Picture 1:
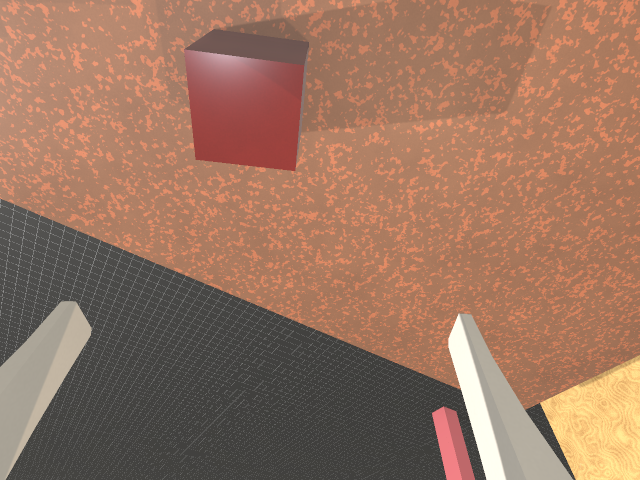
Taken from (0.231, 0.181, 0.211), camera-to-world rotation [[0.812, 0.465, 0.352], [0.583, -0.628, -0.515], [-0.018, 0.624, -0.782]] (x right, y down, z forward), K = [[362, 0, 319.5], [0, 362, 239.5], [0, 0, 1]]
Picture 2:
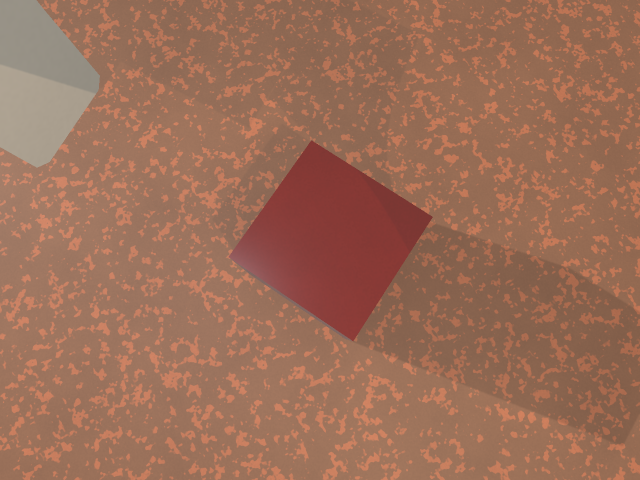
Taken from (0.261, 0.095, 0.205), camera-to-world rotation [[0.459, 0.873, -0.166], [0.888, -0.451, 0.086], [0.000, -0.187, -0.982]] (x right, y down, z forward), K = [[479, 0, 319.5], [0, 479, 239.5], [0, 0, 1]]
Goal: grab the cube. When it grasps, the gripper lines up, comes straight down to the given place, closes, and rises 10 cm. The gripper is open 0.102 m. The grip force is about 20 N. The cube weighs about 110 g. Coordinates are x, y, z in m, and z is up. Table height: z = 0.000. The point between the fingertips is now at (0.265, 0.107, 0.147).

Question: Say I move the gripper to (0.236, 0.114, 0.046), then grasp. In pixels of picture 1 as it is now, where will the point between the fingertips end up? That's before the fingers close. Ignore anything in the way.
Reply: (249, 110)

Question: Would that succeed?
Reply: Yes

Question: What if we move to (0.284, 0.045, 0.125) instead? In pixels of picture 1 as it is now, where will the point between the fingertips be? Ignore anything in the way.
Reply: (239, 370)

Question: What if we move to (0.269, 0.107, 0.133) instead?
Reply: (282, 289)
